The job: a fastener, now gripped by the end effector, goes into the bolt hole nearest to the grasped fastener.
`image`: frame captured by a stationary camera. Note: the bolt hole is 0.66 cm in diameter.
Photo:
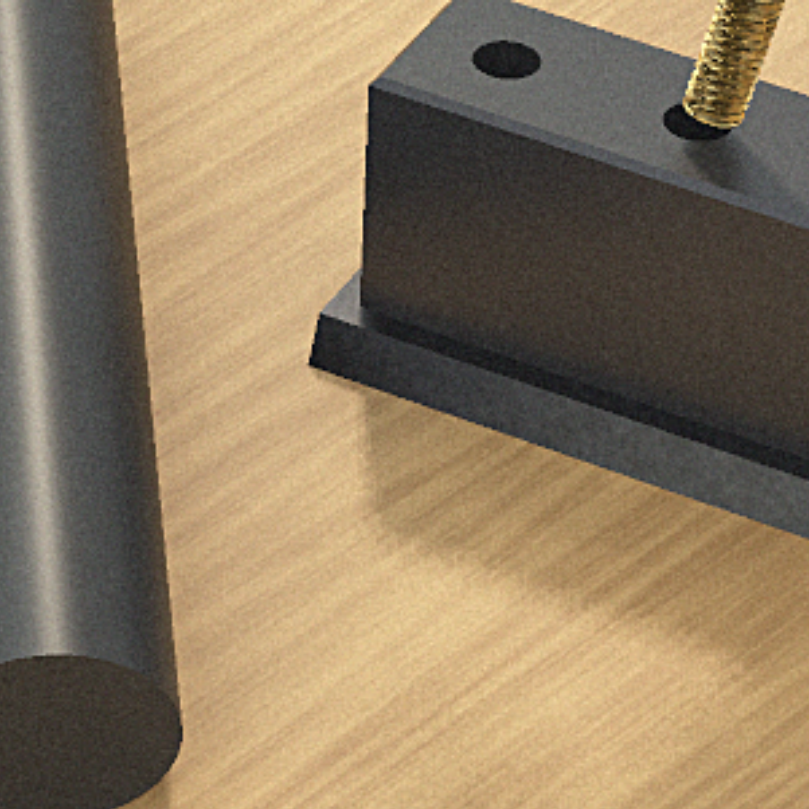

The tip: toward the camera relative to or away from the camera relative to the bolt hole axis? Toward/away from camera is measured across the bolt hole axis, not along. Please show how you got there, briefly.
Tip at [711, 113], bolt hole at [697, 121]
Gap along the axis ≈ 2.4 mm
Pushed straight in, it lands at [709, 135]
Its miss has a component of 12.5 px toward the camera
Scale that way ≈ 6.0 px/mm
Offset = 12.5 / 6.0 = 2.1 mm
Answer: toward

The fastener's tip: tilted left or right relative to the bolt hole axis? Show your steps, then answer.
Tip at [711, 113]
10 mm back along its center line: [745, 18]
If it were straight, that would be at [721, 21]
The difference has a component of 24.1 px right
At about 10.94 px/mm, that's 24.1 / 10.94 = 2.2 mm
Its rear end leans asin(2.2 / 10) = 13° that way, so its tip points left
Answer: left

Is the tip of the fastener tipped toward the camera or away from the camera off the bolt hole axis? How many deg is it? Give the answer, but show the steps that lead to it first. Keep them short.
If it were straight, the fastener would be seen about 57° from end-on
It's seen about 66° from end-on
Its rear end leans 66 - 57 = 9° away from the camera, so its tip points toward the camera
Answer: toward, 9°
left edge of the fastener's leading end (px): [682, 104]
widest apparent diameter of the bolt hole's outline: 70 px
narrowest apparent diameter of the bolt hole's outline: 39 px
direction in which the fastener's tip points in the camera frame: [-0.30, 0.79, 0.54]
